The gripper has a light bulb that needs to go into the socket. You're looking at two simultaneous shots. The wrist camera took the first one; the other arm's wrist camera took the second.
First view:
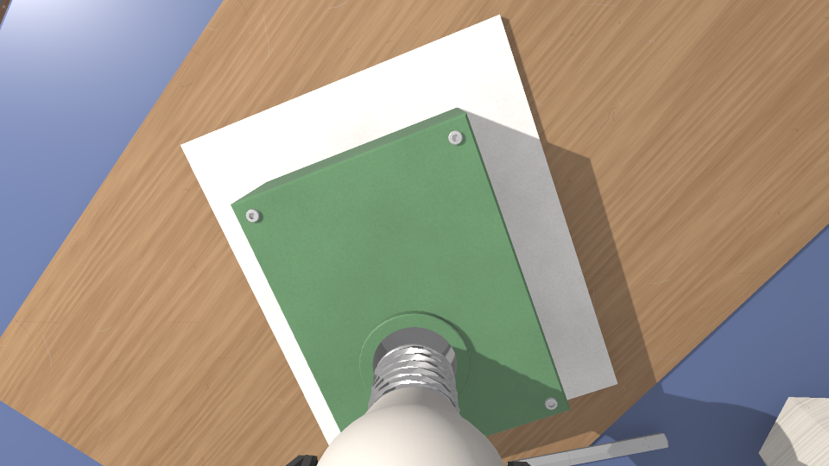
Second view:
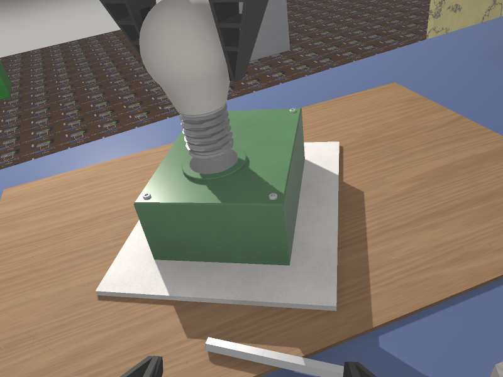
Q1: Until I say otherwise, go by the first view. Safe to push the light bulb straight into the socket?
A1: Yes. It's lined up and straight, so push it straight in.
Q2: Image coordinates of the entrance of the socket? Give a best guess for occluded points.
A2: (414,365)
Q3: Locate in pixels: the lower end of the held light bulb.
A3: (414,378)
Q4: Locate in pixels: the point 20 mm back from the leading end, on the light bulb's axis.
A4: (413,417)
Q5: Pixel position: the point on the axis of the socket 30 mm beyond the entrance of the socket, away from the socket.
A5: (413,421)
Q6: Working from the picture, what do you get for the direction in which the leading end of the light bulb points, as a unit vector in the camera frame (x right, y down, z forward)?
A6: [0.02, -0.27, 0.96]
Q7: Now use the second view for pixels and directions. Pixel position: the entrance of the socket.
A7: (213,160)
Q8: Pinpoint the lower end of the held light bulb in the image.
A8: (210,147)
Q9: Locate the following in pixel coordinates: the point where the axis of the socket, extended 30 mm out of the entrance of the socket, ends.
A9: (203,110)
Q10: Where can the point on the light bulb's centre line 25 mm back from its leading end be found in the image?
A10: (201,105)
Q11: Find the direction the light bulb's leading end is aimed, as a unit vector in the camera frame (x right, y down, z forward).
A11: [0.13, 0.81, 0.57]
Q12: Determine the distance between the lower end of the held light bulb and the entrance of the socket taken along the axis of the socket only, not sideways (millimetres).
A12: 7.9 mm
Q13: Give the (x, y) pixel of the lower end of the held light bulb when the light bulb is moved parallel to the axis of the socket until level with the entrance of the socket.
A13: (213,160)
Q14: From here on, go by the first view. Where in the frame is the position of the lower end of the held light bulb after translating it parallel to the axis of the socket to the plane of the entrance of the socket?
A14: (414,366)
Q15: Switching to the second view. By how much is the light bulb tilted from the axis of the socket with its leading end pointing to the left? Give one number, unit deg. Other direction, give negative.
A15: 0
